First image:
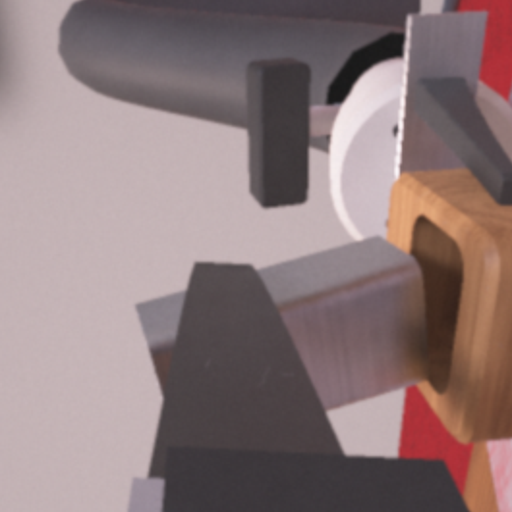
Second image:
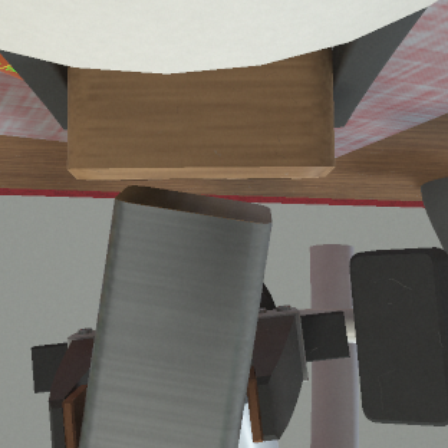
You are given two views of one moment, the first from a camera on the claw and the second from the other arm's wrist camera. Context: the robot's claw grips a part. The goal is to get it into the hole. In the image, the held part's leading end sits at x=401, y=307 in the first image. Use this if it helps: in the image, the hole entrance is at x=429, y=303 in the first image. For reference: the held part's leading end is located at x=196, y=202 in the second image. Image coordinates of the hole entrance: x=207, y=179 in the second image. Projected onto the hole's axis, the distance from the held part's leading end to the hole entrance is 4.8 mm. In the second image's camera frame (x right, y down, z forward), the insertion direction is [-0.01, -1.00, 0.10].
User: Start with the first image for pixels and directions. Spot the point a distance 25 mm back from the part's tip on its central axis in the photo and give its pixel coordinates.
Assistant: x=298, y=337
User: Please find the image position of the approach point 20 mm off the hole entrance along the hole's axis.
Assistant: x=341, y=311
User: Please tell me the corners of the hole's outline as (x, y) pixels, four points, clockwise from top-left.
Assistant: x=414, y=206, x=467, y=250, x=445, y=406, x=400, y=344
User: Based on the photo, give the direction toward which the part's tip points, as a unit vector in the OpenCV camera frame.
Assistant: [0.96, -0.28, 0.08]
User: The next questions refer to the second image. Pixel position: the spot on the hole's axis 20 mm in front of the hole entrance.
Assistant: x=208, y=276
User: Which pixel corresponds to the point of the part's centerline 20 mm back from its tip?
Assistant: x=181, y=299
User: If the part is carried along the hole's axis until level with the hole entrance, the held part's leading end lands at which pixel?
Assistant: x=195, y=179
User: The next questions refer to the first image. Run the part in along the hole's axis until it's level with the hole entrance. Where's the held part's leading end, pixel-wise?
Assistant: x=421, y=305
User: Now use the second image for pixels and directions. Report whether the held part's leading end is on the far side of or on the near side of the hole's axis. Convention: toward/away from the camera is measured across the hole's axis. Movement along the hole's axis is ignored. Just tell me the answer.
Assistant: Near side
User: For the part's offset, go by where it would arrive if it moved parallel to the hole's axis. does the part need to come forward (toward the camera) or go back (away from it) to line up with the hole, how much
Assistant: back, 4.1 mm
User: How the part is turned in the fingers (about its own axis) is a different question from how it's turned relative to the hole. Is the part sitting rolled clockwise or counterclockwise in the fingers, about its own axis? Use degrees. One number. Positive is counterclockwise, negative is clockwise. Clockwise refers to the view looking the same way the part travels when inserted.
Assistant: 3
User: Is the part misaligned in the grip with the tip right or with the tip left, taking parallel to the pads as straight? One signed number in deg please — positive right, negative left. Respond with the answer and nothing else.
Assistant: 15
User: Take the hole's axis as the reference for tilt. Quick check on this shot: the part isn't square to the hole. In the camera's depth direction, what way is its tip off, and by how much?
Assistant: Toward the camera, 8°
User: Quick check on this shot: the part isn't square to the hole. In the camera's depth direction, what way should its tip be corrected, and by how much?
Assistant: Away from the camera, 8°
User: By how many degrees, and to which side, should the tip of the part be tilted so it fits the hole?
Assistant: 9° to the left
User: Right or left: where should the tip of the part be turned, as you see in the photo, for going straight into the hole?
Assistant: left
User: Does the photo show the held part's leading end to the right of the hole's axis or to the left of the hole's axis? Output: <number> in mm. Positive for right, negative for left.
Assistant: -2.5
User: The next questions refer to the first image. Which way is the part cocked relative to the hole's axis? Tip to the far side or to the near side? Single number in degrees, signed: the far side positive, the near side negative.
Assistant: 3
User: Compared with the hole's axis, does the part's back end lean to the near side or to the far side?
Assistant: Near side
